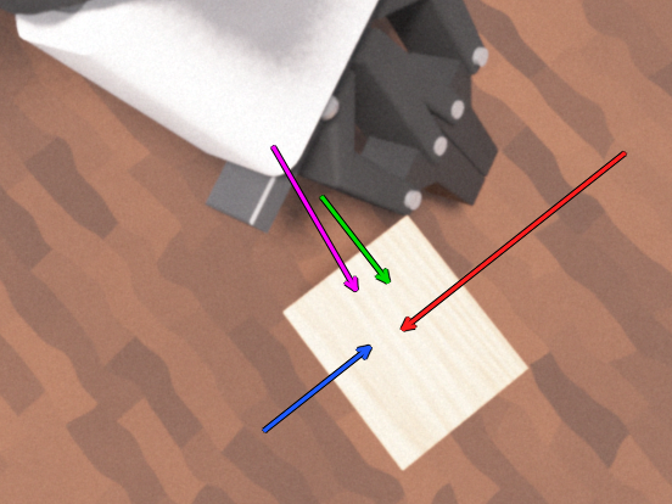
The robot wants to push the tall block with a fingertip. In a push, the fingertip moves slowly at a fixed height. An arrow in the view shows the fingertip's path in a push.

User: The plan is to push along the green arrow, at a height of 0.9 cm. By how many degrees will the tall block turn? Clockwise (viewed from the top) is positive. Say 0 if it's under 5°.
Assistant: 22
